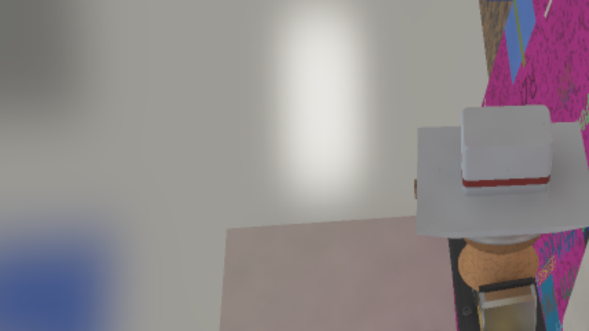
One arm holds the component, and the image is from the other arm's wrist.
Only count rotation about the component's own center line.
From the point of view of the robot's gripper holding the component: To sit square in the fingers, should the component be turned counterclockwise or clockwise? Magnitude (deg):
5° clockwise
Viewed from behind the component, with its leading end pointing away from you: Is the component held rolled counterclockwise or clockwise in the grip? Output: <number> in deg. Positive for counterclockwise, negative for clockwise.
5
